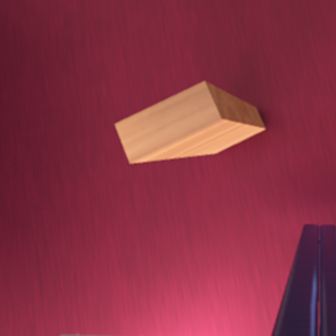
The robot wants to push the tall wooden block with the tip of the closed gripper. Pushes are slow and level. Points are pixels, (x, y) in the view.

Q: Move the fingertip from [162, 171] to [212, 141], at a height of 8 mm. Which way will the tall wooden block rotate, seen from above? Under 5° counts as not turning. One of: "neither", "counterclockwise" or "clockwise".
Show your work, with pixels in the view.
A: In the view, it goes mostly right.
The center of mass is at [211, 127]. Projected to the push's height, it's at [232, 129].
The push's line passes through the center of mass.
Pushing right, through the center of mass, slides it with almost no turn.
Answer: neither
